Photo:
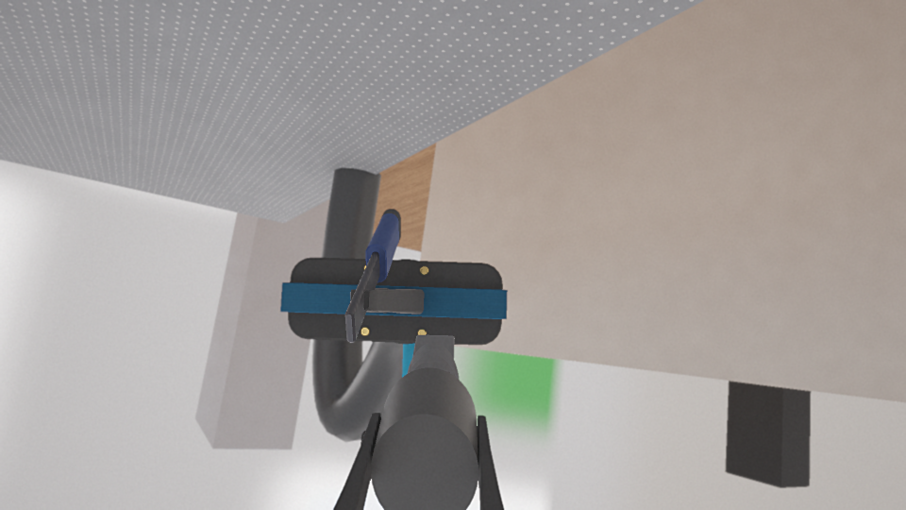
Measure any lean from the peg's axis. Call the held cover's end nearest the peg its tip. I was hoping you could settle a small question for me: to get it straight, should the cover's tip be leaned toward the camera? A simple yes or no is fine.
Yes

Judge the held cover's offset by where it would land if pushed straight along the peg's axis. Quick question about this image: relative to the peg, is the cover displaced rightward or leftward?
It's displaced rightward.

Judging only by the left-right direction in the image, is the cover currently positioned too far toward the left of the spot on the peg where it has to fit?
No
